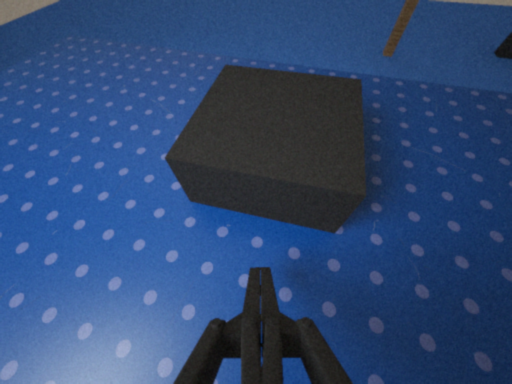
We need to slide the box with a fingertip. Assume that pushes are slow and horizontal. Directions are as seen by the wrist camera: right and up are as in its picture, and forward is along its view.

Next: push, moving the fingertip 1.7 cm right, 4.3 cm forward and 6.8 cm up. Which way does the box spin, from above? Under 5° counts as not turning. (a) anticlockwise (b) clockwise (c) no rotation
c

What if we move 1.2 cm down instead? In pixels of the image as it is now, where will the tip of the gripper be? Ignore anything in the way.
(260, 291)

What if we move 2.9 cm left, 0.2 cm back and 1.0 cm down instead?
(220, 290)

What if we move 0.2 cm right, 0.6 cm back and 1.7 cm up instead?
(263, 254)
